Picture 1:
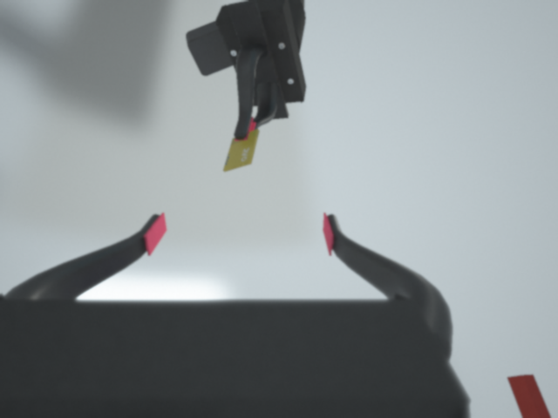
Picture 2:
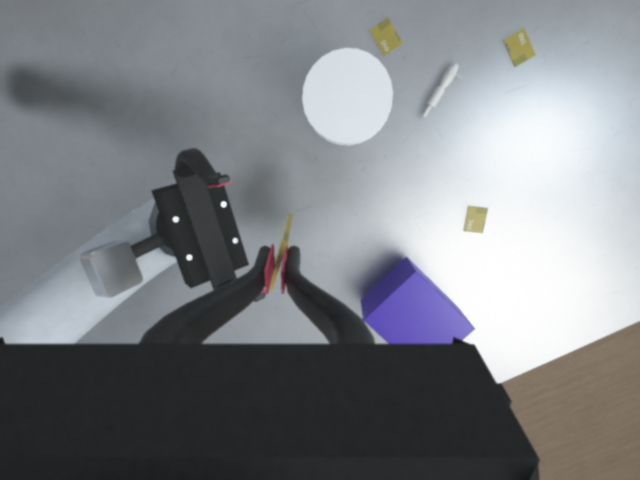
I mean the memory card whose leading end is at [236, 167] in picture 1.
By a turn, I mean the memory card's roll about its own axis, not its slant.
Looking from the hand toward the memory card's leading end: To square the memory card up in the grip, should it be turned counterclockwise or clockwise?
Counterclockwise
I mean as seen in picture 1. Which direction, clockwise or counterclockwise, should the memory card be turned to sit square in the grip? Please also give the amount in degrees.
Clockwise, 17 deg
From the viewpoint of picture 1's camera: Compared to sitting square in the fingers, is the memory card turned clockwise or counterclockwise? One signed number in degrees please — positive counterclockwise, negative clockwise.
17
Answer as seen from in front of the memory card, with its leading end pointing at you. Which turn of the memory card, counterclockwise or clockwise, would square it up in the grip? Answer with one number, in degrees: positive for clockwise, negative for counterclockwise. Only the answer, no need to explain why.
17
